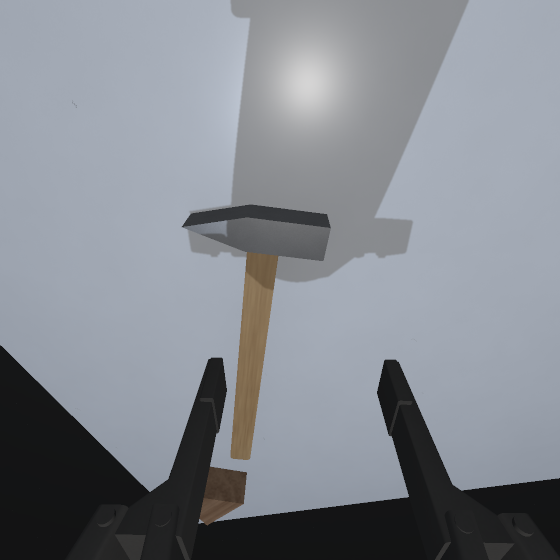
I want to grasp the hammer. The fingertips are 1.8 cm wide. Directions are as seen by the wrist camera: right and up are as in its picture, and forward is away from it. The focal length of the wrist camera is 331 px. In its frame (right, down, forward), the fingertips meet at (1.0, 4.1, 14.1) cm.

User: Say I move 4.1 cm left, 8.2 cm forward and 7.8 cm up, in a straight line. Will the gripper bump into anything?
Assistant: Yes

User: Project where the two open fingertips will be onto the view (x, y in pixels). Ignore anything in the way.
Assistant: (184, 223) and (282, 224)

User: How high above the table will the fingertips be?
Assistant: 0.7 cm
